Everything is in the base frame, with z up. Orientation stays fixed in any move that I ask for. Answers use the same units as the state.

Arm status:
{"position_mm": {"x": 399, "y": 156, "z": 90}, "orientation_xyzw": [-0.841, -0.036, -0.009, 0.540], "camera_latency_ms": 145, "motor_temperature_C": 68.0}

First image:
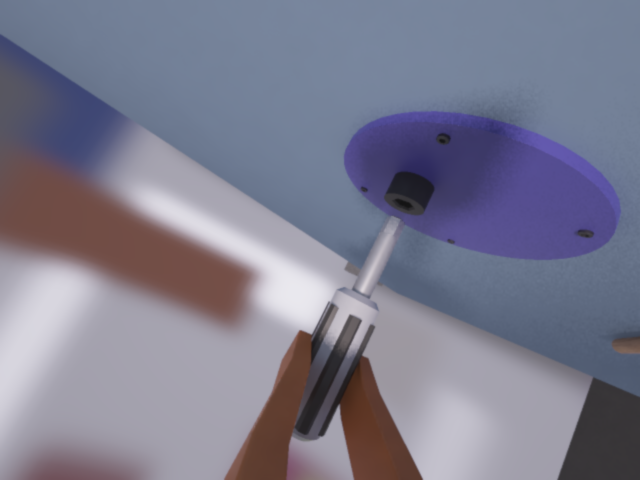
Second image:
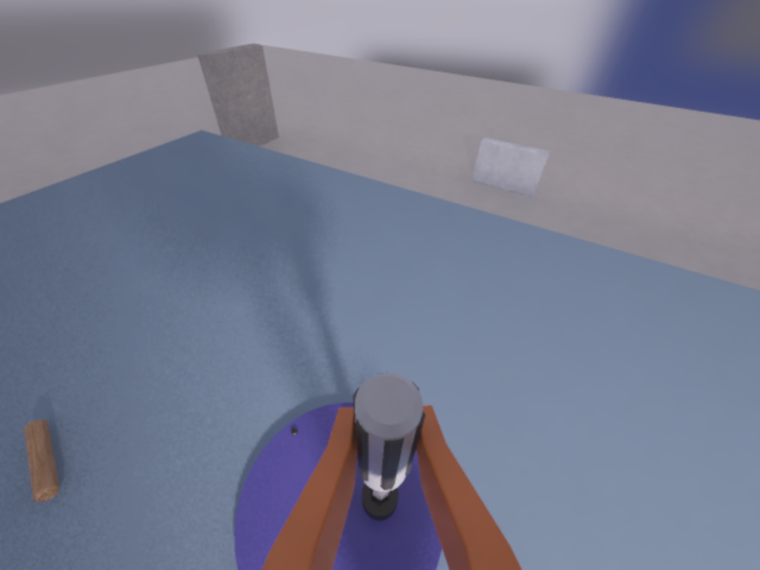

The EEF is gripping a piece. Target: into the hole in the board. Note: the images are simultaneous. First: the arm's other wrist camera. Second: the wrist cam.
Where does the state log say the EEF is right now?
{"x": 399, "y": 156, "z": 90}
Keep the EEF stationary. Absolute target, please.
{"x": 399, "y": 156, "z": 90}
